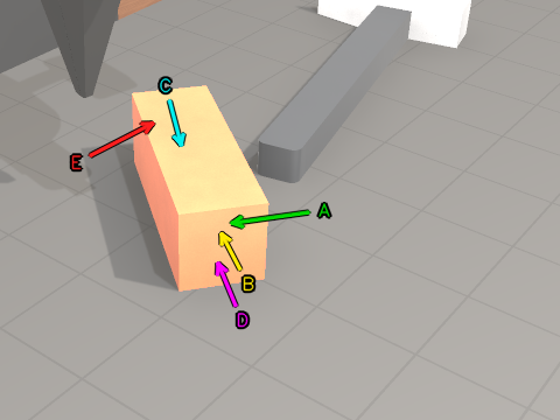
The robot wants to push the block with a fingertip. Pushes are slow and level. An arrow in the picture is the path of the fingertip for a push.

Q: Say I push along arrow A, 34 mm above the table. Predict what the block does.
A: It slides, and turns clockwise by about 15° (seen from above).
